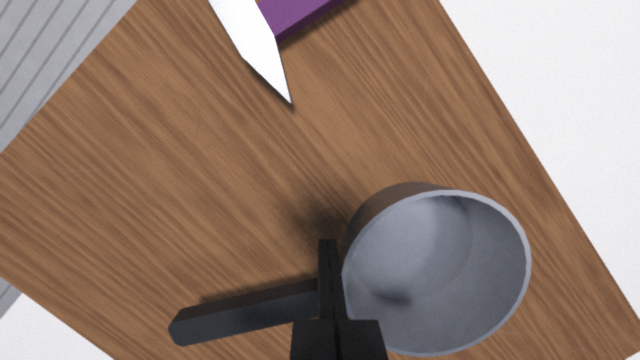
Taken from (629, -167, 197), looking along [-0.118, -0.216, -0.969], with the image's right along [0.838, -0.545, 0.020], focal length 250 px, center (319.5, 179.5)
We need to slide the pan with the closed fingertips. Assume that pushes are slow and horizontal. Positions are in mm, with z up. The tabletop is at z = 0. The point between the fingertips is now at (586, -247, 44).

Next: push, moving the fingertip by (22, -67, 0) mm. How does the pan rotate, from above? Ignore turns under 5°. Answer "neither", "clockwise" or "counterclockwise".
counterclockwise

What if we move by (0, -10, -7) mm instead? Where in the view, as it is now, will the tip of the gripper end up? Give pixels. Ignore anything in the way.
(333, 257)

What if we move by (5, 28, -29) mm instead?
(310, 203)

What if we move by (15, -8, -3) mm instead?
(351, 249)

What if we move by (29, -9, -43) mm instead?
(359, 216)
